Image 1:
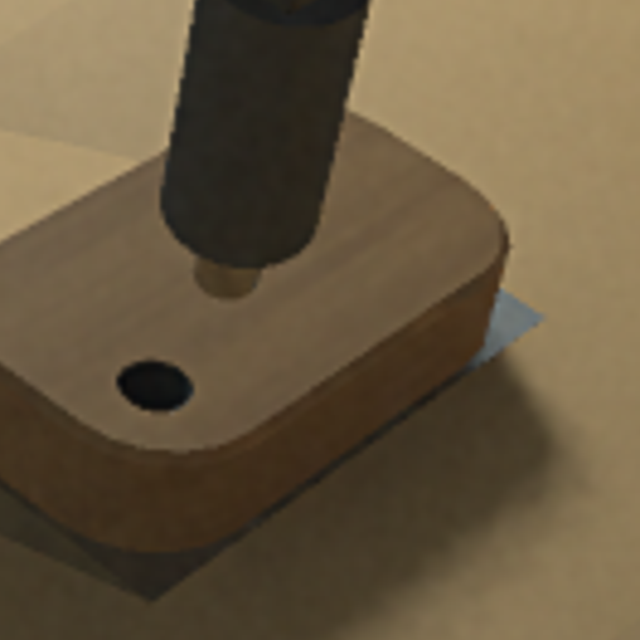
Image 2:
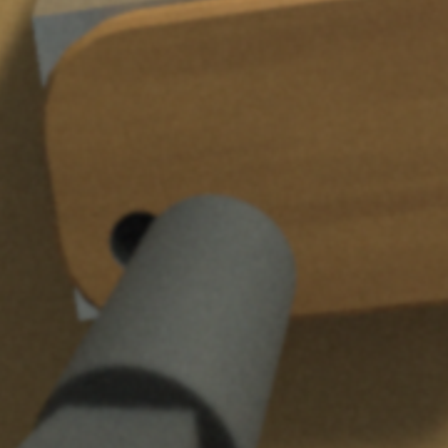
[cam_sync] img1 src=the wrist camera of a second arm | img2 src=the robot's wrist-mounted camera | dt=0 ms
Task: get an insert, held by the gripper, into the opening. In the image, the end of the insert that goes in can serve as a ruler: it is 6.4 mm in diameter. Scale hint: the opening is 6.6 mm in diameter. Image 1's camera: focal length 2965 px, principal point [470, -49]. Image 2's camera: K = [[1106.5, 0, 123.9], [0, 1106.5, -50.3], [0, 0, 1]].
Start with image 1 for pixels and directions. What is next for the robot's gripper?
Tilt the insert's tail end 11 degrees away from the camera, pivoting on its leading end. Move the insert 4.4 mm left and 10.1 mm towards the camera. Then slide it straight in.

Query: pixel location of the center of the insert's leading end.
[225, 275]

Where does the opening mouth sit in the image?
[155, 385]

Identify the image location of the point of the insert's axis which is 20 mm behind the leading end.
[255, 130]

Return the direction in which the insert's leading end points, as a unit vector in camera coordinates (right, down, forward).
[-0.19, 0.72, 0.67]

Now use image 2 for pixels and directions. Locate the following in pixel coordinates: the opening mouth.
[141, 242]

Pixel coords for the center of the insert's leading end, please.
[234, 228]

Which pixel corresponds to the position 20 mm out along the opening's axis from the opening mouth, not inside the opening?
[116, 307]

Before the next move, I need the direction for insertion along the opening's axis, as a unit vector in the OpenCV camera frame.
[0.13, -0.03, 0.99]

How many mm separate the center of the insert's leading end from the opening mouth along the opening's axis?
6.1 mm

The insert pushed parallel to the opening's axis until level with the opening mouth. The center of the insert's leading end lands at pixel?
[236, 212]

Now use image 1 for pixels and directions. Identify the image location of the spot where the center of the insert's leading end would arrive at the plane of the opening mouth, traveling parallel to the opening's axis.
[215, 325]

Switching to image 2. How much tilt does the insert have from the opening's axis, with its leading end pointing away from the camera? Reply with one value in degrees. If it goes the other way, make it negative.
-9

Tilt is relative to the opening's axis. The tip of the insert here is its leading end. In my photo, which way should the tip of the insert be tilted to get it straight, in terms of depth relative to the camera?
Away from the camera
